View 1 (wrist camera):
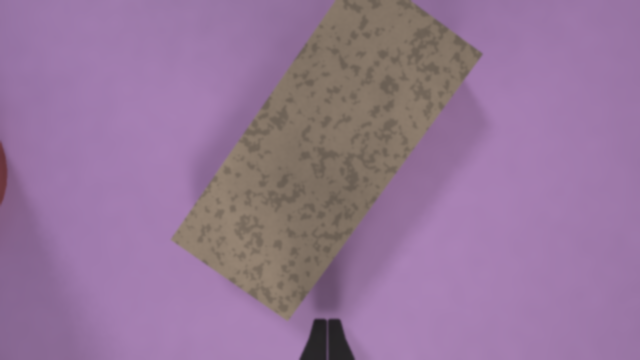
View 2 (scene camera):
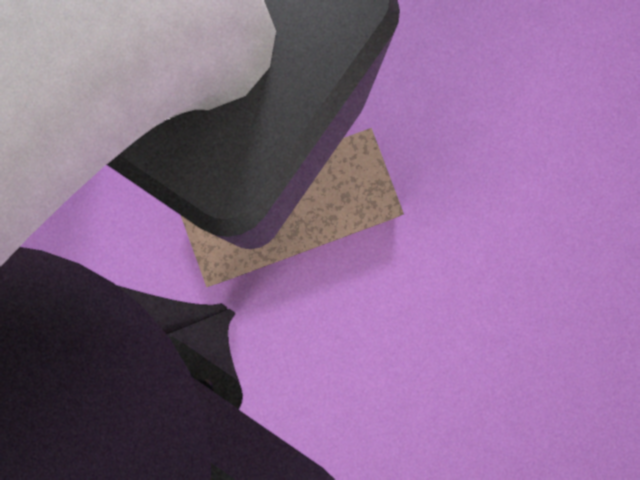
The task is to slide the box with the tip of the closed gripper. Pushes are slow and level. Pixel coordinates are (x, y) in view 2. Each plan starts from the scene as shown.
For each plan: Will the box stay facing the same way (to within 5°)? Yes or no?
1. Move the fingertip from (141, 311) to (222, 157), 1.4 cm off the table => No
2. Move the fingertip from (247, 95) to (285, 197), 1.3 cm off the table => Yes
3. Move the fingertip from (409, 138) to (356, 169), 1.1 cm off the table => Yes
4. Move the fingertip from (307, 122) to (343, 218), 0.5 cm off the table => No
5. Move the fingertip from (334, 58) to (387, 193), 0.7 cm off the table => No
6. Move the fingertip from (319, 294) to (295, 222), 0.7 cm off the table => Yes
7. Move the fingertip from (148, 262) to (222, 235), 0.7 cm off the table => Yes
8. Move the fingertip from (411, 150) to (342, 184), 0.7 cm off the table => Yes
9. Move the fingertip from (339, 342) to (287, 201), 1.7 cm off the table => Yes
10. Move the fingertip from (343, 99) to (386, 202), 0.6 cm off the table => No
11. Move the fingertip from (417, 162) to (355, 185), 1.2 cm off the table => Yes
